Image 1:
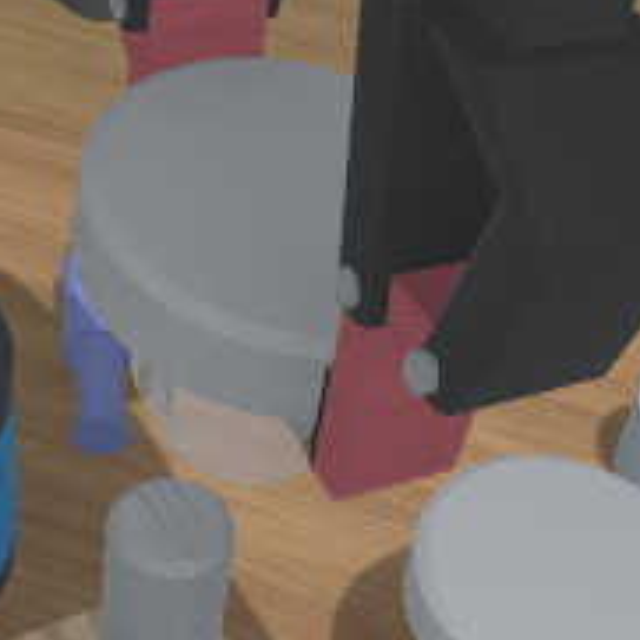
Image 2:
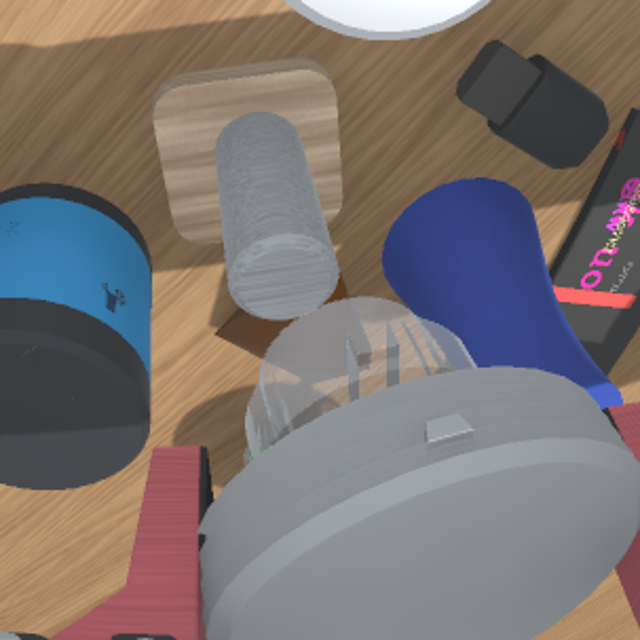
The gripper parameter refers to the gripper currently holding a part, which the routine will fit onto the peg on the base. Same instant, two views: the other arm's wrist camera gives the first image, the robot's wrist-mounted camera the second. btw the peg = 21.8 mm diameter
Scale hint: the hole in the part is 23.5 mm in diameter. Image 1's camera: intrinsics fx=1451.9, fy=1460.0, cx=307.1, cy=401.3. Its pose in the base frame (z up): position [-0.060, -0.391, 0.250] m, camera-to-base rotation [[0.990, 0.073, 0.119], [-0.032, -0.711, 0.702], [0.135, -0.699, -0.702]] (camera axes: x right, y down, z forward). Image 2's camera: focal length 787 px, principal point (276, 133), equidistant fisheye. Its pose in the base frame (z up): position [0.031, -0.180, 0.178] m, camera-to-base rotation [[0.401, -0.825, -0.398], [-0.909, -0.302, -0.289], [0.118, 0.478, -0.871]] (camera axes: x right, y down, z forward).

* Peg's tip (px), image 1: (172, 519)
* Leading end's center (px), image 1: (240, 413)
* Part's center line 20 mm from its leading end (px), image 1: (265, 323)
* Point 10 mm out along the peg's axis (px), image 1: (176, 479)
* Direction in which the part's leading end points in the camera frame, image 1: [-0.21, 0.64, 0.74]
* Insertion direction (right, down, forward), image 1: [-0.14, 0.70, 0.70]
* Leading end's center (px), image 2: (344, 364)
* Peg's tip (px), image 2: (285, 285)
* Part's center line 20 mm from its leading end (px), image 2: (382, 455)
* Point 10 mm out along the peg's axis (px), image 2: (292, 319)
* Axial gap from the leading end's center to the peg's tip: 29.0 mm
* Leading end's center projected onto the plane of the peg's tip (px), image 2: (316, 255)
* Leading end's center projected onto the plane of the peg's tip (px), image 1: (222, 534)
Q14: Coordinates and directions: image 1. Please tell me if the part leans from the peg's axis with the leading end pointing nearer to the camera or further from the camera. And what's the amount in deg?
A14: 3° further
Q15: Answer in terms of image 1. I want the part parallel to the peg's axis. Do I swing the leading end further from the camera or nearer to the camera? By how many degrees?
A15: 3° nearer
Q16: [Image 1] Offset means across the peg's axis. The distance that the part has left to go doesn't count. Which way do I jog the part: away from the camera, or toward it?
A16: away
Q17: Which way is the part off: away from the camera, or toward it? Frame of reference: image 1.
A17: toward
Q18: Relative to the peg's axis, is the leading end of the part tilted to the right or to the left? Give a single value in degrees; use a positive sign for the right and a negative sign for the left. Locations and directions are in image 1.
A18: -5
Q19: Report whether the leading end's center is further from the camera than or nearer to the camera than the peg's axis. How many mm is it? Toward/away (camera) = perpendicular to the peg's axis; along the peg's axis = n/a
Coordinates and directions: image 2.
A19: 5.4 mm nearer
